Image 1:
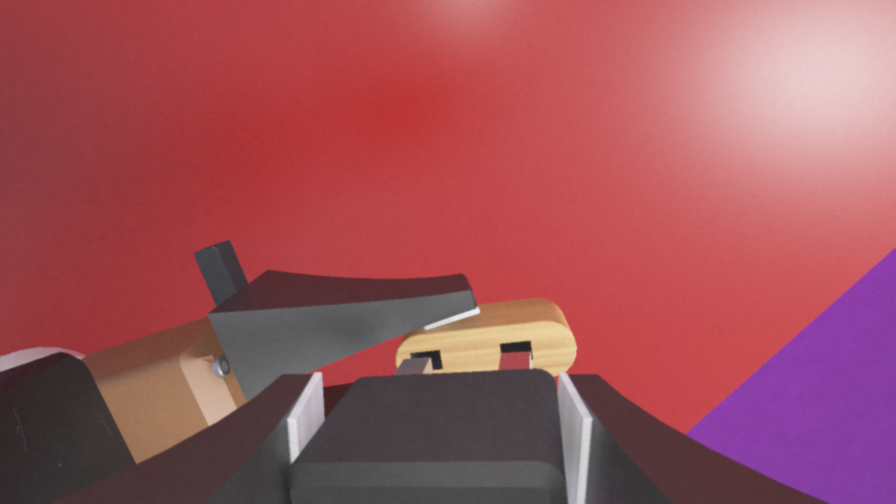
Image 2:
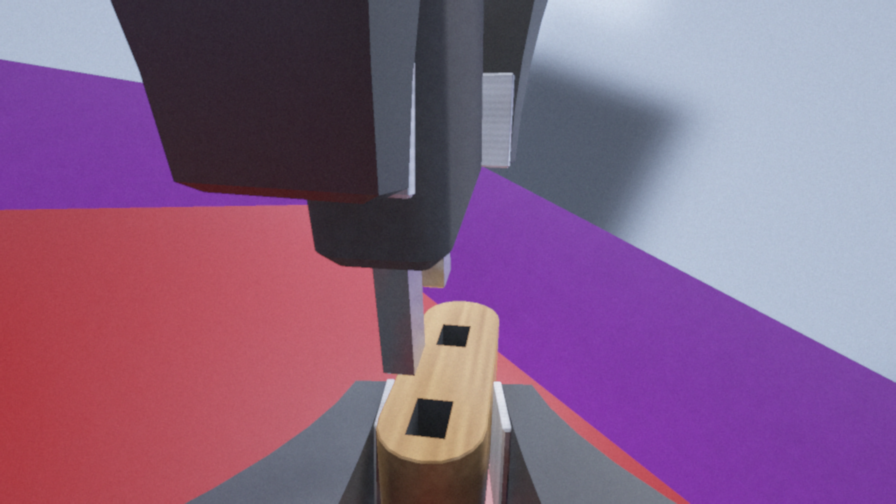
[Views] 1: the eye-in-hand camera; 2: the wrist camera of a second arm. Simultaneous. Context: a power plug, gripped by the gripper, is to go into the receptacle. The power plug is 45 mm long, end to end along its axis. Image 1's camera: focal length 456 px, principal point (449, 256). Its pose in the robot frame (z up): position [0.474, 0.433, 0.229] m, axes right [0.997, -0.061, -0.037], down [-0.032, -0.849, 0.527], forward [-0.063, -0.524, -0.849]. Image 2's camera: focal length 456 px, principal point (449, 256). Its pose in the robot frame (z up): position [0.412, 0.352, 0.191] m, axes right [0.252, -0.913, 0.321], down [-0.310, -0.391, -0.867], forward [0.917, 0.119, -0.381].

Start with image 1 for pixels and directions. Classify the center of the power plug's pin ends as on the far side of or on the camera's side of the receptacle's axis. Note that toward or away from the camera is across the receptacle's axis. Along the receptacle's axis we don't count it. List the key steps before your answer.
Image 1: tip at (466, 362), receptacle at (470, 356)
Image 2: tip at (422, 314), receptacle at (443, 370)
Let g be the gap along the axis, d the offset away from image 1's camera, and s the offset to the right in image 1
s ≈ -0.9 mm
In image 1 it looks 1.4 mm out along the axis: 0.43 g + 0.9 d + 0.01 s = 1.4
In image 2 it looks 8.1 mm out along the axis: 0.83 g - 0.21 d + 0.52 s = 8.1
Solving: g = 9.6 mm, d = -3.0 mm
Answer: Camera's side

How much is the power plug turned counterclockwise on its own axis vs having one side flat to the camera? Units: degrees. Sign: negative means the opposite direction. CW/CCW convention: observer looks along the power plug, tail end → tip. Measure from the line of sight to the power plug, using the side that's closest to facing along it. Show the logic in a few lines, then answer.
Across its tip, its midline runs from (405, 365) to (531, 359)
Square to the camera, that would run from (406, 342) to (528, 383)
So it's rolled about 24° counterclockwise
Answer: 24

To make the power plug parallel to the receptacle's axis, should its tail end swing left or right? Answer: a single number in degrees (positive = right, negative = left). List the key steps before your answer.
Tip at (466, 362)
30 mm back along its center line: (439, 448)
If it were straight, that would be at (458, 448)
The difference has a component of 18.5 px left
At about 6.35 px/mm, that's 18.5 / 6.35 = 2.9 mm
Its tail end leans asin(2.9 / 30) = 6° that way, so its tip points right
Answer: 6

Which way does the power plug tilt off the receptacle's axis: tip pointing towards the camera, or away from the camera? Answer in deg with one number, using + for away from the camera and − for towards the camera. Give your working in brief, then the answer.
If it were straight, the power plug would be seen about 26° from end-on
It's seen about 28° from end-on
Its tail end leans 28 - 26 = 2° away from the camera, so its tip points towards the camera
Answer: -2

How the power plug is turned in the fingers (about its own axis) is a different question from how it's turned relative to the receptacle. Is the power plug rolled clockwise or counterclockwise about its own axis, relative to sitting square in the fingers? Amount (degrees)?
9° counterclockwise

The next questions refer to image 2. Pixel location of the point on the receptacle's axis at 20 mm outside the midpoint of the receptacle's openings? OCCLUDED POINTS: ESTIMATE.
(443, 250)

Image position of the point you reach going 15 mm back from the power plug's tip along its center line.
(418, 221)

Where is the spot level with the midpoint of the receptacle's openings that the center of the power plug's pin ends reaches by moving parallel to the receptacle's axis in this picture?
(424, 369)

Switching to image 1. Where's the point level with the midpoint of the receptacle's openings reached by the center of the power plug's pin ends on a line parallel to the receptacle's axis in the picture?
(468, 344)

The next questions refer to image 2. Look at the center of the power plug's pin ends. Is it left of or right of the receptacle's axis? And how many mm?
3.1 mm left

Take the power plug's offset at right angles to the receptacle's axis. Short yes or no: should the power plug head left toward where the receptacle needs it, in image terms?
No
